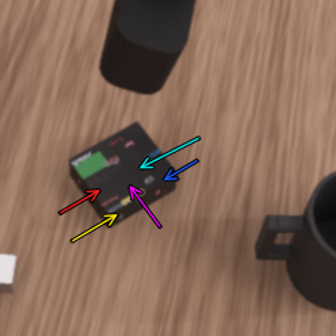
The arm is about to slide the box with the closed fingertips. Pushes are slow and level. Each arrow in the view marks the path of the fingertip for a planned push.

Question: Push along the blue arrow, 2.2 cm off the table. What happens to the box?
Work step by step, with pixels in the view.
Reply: The push goes from (197, 160) to (165, 179).
In the view, it goes mostly left.
The center of mass is at (122, 174). Projected to the push's height, it's at (123, 170).
The push's line passes below the center of mass.
Pushing left, below the center of mass, turns it clockwise.
Answer: It slides, and turns clockwise by about 15° (seen from above).
